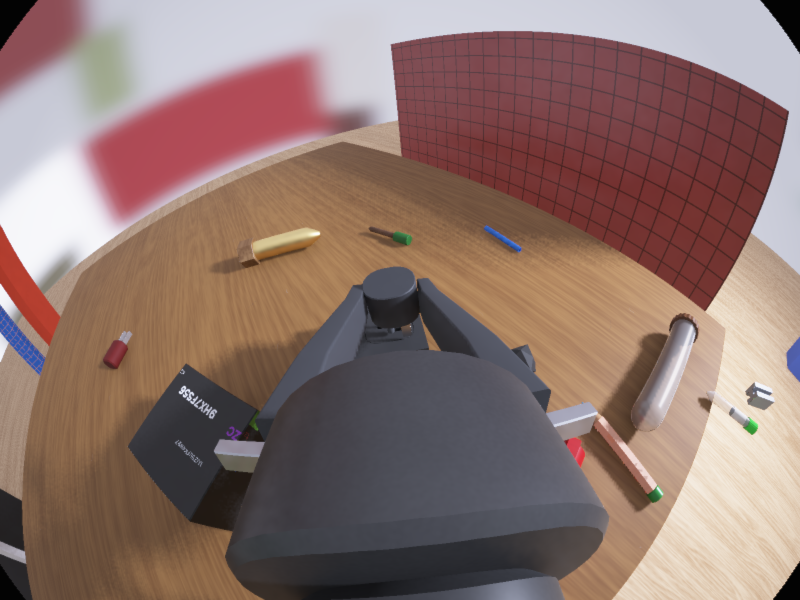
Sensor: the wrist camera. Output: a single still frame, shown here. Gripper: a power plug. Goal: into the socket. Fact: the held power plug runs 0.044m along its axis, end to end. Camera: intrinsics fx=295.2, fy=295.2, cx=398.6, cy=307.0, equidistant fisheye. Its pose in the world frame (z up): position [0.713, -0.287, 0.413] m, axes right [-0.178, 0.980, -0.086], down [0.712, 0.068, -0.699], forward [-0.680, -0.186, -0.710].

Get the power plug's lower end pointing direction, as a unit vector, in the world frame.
[0.00, 0.07, -1.00]
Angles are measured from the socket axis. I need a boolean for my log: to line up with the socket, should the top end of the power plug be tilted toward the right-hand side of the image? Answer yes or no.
yes
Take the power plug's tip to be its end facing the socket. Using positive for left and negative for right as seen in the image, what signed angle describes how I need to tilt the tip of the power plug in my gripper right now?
4°
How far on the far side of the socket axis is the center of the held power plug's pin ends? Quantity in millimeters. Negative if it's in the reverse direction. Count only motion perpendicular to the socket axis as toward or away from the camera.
-9.8
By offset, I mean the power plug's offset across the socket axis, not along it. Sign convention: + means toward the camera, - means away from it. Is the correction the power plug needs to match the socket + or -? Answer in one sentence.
The correction is -.
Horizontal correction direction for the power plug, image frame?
left
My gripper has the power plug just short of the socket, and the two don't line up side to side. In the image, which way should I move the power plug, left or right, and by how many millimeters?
Left, 7.5 mm
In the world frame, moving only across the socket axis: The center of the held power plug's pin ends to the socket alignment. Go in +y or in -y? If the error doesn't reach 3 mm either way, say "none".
-y
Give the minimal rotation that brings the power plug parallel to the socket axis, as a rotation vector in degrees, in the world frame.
[-4, 0, 0]
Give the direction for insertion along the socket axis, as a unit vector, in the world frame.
[0.00, 0.00, -1.00]
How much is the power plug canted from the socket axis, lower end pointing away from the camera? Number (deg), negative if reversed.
-2
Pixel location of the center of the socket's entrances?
(388, 324)
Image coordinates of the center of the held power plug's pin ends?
(399, 330)
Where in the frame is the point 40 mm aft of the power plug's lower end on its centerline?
(389, 286)
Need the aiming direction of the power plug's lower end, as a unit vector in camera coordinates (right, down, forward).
[0.16, 0.71, 0.69]
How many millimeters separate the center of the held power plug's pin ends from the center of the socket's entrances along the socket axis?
2.8 mm
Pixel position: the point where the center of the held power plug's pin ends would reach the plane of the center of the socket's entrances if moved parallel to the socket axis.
(400, 332)
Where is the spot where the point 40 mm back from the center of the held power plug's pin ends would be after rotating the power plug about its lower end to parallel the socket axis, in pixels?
(394, 287)
